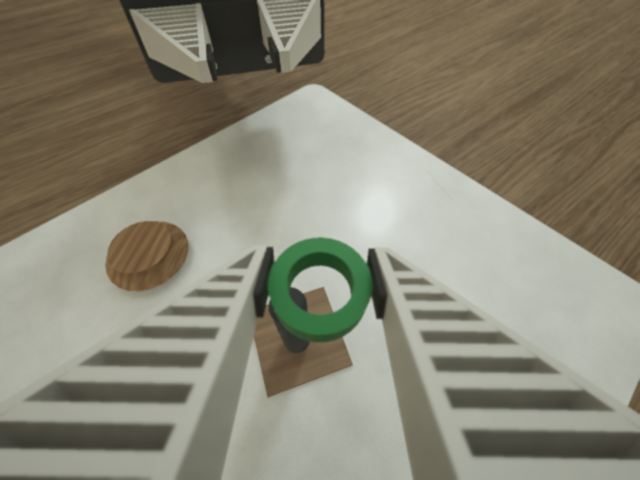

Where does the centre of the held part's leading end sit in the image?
[319, 293]

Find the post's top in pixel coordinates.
[287, 303]

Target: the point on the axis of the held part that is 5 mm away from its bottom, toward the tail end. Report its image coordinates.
[320, 287]

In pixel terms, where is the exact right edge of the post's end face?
[301, 300]

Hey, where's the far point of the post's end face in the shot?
[285, 289]

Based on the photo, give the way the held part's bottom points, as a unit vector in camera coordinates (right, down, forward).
[-0.01, 0.52, 0.86]

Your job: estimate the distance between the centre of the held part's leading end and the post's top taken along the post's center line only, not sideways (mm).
26

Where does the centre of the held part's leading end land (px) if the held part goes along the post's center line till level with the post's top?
[319, 318]

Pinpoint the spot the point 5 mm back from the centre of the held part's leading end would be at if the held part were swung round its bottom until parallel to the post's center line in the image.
[320, 287]

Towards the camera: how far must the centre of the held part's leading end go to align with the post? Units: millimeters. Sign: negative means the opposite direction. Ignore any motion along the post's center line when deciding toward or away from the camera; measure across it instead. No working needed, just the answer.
-8

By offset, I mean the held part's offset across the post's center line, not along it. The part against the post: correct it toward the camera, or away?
away

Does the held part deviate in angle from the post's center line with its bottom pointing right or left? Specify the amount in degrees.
0°

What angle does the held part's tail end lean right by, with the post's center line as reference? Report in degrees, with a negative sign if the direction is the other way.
0
